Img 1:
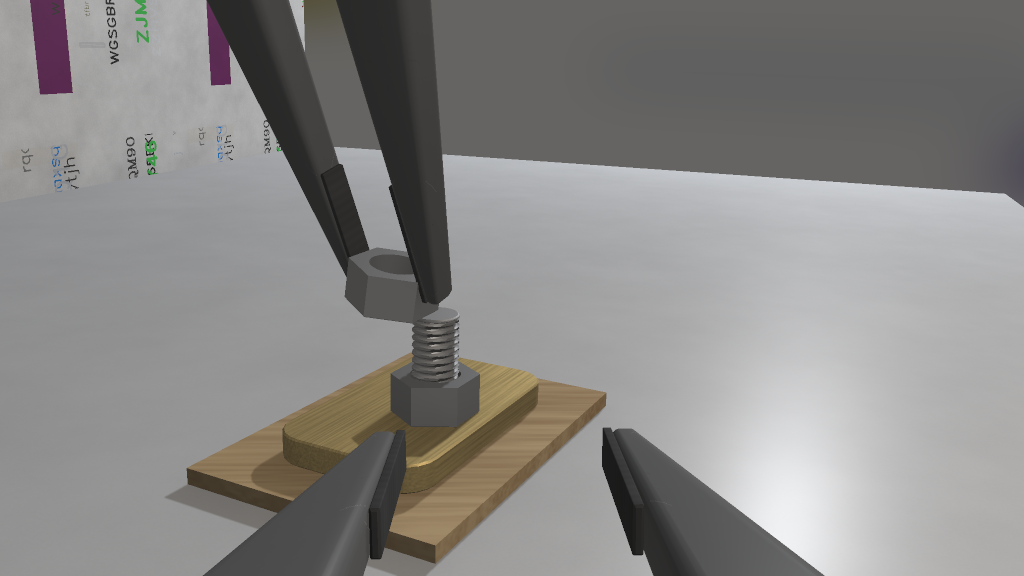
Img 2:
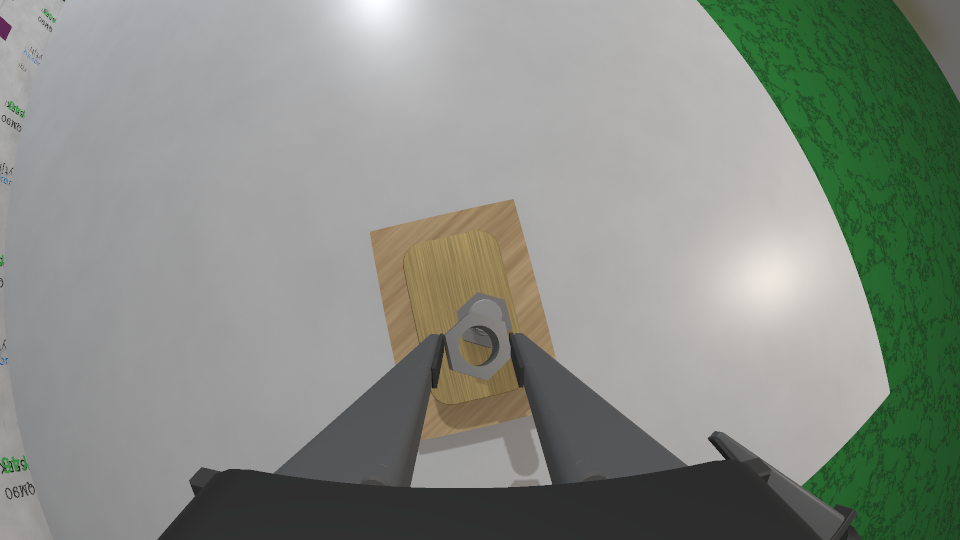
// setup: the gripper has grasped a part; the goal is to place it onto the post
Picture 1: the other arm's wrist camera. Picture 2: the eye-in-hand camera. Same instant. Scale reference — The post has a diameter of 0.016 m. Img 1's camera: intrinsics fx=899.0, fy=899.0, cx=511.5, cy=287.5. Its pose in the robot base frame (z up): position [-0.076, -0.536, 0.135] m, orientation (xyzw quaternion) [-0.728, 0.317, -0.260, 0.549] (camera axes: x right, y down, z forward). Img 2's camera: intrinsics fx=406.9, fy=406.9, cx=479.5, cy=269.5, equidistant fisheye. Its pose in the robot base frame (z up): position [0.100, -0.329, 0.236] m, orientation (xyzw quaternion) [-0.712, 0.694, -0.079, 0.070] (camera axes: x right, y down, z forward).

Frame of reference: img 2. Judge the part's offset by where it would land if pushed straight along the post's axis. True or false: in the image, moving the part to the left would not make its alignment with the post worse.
False
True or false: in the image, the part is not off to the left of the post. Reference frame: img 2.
False
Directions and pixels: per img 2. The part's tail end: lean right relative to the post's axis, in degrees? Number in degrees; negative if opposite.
10
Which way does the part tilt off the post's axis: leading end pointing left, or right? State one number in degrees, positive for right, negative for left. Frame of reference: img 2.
-10
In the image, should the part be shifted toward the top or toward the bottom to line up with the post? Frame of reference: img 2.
Toward the top
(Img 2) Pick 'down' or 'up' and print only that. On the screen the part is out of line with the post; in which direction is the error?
down
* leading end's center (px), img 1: (391, 304)
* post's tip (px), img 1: (435, 313)
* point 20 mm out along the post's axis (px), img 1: (436, 253)
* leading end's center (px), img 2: (473, 346)
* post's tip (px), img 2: (485, 315)
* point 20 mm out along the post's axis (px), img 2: (486, 311)
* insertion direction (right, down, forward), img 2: [-0.02, 0.21, 0.98]
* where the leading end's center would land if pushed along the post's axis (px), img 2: (473, 347)
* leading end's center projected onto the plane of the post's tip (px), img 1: (391, 318)
